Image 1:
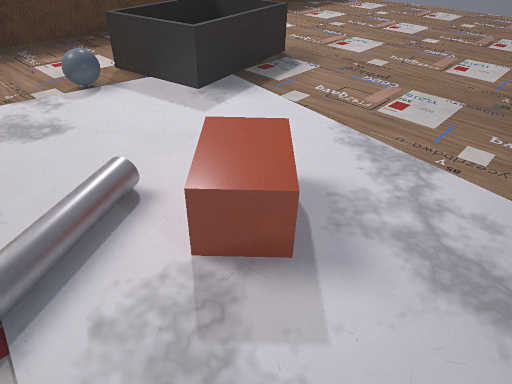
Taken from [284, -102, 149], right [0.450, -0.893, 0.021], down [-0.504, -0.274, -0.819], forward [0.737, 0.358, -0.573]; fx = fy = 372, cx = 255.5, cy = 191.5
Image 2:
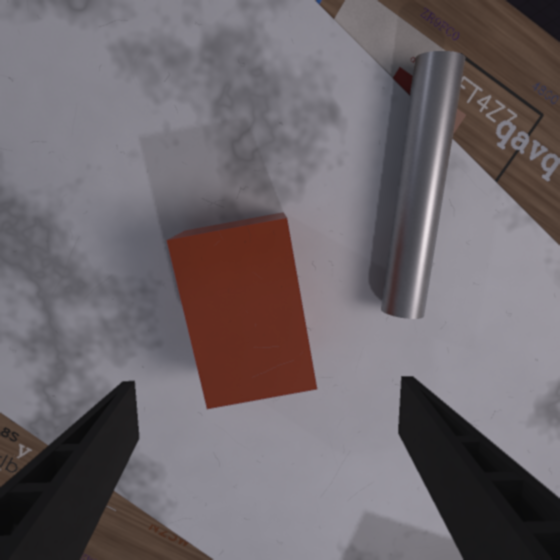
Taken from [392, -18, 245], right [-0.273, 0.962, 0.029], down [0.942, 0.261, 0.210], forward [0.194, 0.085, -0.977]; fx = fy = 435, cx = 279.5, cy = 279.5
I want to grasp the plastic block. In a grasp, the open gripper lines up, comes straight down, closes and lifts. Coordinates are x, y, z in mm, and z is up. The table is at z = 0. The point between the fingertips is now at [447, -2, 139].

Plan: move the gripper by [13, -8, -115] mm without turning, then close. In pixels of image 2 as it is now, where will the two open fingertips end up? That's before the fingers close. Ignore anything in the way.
[181, 318] and [313, 316]

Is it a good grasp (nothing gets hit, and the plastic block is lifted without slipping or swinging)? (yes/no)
yes
